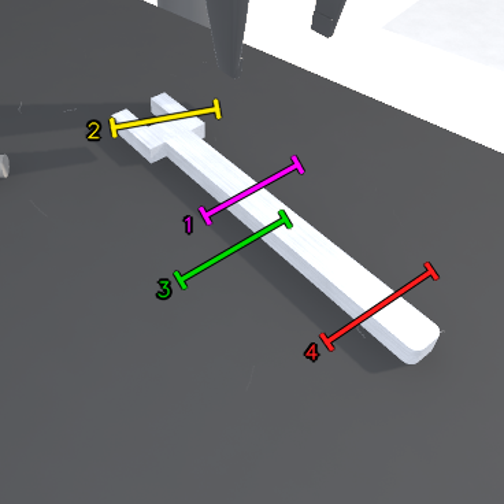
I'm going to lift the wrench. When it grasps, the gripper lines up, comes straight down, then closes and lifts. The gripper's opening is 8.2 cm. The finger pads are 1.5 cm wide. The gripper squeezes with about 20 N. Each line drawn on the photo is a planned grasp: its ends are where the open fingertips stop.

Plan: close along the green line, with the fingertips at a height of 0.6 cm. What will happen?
A finger hits the wrench on the way in.
